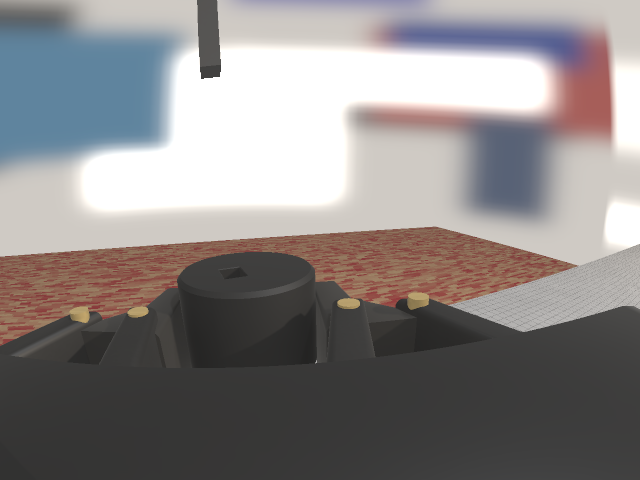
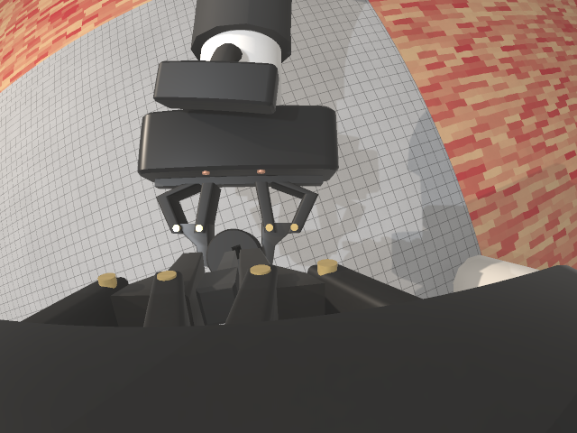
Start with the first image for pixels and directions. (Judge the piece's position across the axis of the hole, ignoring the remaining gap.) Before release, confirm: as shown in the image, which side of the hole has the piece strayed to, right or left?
Left
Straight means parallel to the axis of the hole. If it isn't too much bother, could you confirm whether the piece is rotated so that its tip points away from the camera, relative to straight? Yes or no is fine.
No
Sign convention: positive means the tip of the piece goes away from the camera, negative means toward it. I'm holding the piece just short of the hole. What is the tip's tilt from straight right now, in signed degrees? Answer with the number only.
-9
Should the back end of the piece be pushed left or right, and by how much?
Right, 5°
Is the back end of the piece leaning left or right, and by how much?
Left, 5°
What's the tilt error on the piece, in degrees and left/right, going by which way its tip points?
5° right
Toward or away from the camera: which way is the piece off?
Away from the camera
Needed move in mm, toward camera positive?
2.7 mm
